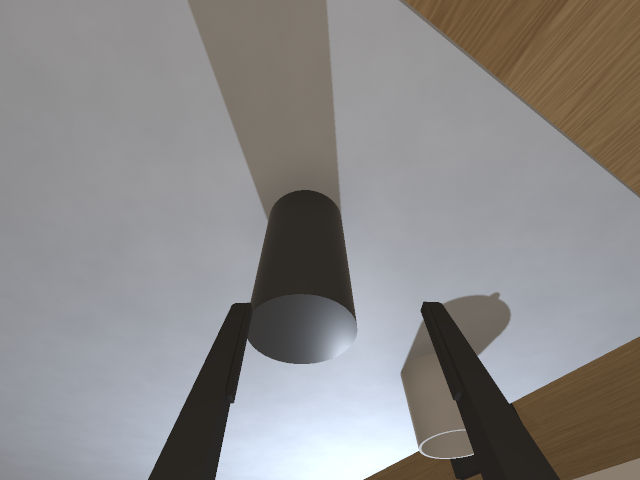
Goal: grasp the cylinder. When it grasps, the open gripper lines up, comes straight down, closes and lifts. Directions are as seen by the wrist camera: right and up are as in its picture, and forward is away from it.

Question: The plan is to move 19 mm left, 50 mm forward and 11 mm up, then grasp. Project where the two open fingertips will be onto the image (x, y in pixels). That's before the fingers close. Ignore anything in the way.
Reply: (239, 267) and (359, 267)

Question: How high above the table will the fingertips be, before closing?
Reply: 99 mm

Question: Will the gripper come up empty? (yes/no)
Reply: yes

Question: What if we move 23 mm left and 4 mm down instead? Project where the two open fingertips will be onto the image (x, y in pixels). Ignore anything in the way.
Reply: (194, 317) and (364, 316)

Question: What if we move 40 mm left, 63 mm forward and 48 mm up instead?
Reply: (211, 205) and (323, 205)

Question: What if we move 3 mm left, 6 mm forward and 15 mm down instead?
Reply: (248, 339) and (409, 337)

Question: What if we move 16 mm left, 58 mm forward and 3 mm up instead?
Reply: (247, 279) and (362, 278)

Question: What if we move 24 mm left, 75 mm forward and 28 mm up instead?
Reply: (241, 238) and (346, 238)

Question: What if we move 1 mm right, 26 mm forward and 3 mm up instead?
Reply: (266, 288) and (406, 287)

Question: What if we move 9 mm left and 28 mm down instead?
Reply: (230, 377) and (400, 375)

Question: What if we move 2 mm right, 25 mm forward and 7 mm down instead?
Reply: (268, 309) and (408, 308)
